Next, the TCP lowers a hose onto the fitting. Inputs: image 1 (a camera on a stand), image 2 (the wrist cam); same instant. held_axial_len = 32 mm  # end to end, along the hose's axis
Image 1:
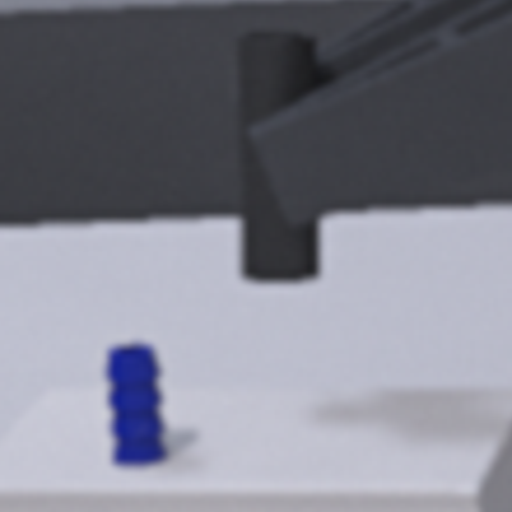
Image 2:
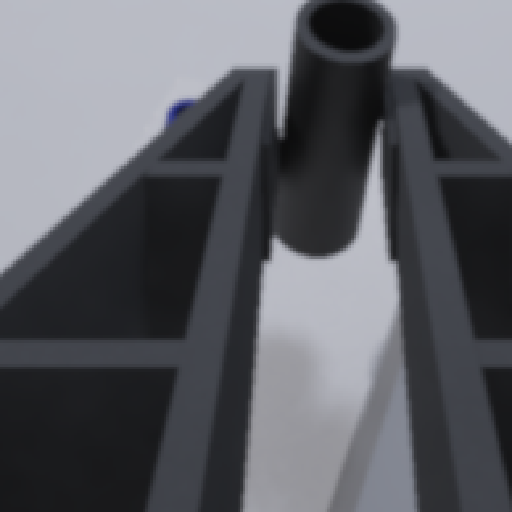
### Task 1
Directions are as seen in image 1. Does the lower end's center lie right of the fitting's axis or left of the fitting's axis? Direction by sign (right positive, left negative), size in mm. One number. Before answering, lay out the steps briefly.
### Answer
Lower end at [281, 278], fitting at [131, 349]
Gap along the axis ≈ 3.2 mm
Pushed straight on, it lands at [282, 301]
Its miss has a component of 154.7 px right
Scale that way ≈ 7.77 px/mm
Offset = 154.7 / 7.77 = 19.9 mm
=> 19.9
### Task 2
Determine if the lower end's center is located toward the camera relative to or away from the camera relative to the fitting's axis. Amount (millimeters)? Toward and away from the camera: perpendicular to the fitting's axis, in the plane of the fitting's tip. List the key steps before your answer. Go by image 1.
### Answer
Image 1: lower end at [281, 278], fitting at [131, 349]
Image 2: lower end at [314, 222], fitting at [188, 113]
Let g be the gap along the axis, d the offset away from image 1's camera, and s the offset to the right in image 1
s ≈ 19.9 mm
In image 1 it looks 7.8 mm out along the axis: 0.97 g + 0.26 d - 0.01 s = 7.8
In image 2 it looks 13.9 mm across the axis (right is positive): 0.98 d - 0.21 s = 13.9
Solving: g = 3.3 mm, d = 18.4 mm
=> 18.4 mm away
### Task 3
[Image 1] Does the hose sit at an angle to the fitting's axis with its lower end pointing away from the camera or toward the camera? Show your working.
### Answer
If it were straight, the hose would be seen about 76° from end-on
It's seen about 81° from end-on
Its top leans 81 - 76 = 5° away from the camera, so its lower end points toward the camera
=> toward
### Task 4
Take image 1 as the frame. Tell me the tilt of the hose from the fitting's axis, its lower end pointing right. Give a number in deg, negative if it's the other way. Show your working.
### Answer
Lower end at [281, 278]
30 mm back along its center line: [275, 47]
If it were straight, that would be at [265, 51]
The difference has a component of 10.9 px right
At about 7.77 px/mm, that's 10.9 / 7.77 = 1.4 mm
Its top leans asin(1.4 / 30) = 3° that way, so its lower end points left
=> -3
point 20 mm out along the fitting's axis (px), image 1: [118, 194]
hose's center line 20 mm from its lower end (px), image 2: [333, 104]
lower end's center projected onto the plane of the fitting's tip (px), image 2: [314, 240]
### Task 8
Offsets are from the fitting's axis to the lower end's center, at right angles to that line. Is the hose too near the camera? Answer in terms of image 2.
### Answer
Yes
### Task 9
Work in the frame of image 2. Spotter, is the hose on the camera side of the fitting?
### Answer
Yes
